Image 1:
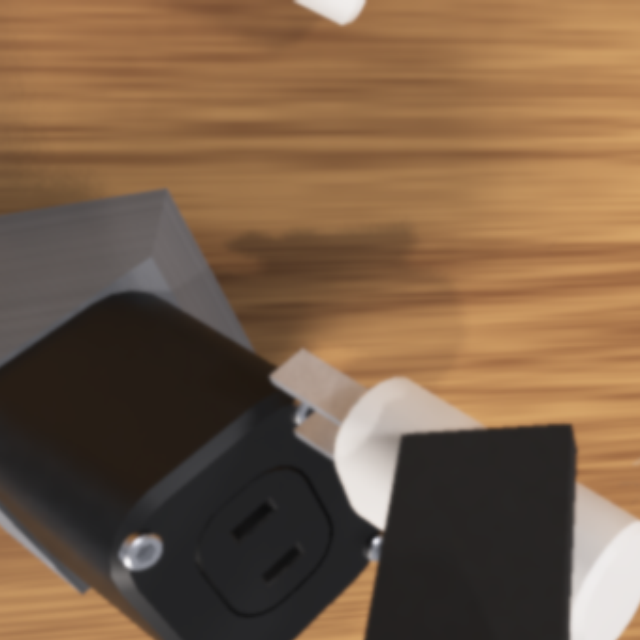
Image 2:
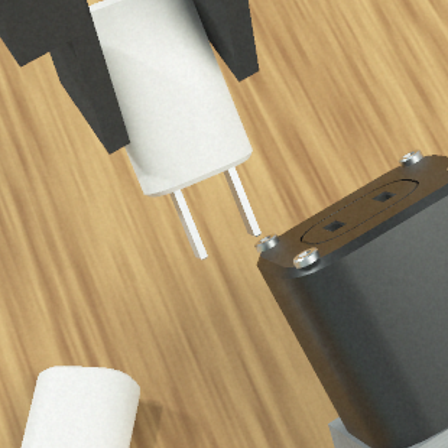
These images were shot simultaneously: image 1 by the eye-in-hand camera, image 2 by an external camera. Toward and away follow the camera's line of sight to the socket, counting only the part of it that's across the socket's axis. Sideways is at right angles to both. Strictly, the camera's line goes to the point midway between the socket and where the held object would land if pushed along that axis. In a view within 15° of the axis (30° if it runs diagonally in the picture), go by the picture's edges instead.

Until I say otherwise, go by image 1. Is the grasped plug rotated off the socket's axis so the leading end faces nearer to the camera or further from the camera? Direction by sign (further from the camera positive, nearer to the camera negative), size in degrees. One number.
-7

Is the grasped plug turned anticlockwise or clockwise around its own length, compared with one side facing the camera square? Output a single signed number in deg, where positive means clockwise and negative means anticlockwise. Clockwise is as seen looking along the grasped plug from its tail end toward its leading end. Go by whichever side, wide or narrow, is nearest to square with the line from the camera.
22

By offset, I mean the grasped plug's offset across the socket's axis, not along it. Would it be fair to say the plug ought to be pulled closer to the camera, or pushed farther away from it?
pushed

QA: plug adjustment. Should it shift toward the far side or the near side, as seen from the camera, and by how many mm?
Far side, 20 mm

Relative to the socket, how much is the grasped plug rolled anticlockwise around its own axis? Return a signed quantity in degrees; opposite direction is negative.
0
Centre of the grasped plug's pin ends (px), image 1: (297, 392)
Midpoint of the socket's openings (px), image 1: (269, 543)
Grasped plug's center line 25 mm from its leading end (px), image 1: (424, 474)
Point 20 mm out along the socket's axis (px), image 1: (352, 602)
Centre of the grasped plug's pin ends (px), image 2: (228, 246)
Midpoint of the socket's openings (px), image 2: (359, 211)
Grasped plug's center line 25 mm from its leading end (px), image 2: (185, 139)
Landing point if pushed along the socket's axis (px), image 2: (239, 265)
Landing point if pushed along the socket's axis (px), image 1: (276, 379)

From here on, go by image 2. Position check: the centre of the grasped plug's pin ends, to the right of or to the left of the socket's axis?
Left

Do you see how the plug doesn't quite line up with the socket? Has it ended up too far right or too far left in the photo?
It's ended up too far left.

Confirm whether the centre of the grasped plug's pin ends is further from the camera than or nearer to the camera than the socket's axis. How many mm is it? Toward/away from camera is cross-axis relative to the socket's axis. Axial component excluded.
Further, 9 mm

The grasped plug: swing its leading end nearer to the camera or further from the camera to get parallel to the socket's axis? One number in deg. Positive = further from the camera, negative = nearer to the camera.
3

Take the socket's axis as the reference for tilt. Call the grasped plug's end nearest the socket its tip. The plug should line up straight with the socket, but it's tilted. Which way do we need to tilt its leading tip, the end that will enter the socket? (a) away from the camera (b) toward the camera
a

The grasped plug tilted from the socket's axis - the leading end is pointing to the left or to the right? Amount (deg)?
Left, 6°

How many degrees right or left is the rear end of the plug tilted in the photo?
6° right.
